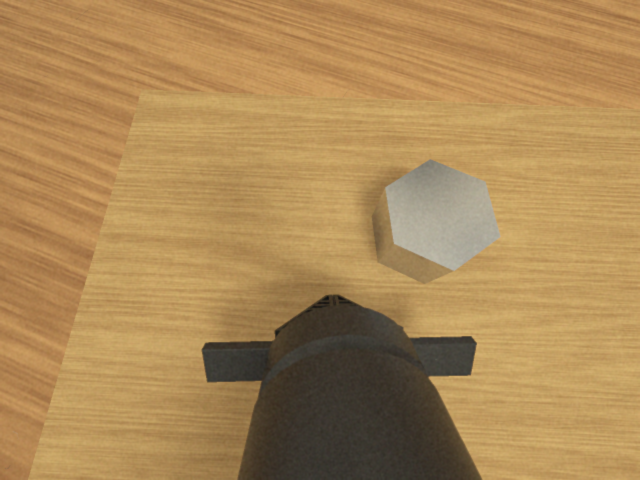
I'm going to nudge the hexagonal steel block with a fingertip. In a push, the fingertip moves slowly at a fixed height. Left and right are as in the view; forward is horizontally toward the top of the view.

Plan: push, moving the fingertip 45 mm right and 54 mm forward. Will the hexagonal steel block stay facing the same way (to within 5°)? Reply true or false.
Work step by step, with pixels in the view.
The push goes from (332, 302) to (397, 221).
In the view, it goes mostly up.
The center of mass is at (427, 225). Projected to the push's height, it's at (422, 229).
The push's line passes left of the center of mass.
Pushing up, left of the center of mass, turns it clockwise.
Answer: false

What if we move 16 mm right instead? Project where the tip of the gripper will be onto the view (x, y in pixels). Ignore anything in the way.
(358, 302)

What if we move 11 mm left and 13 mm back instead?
(315, 324)

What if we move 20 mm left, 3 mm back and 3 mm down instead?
(300, 307)
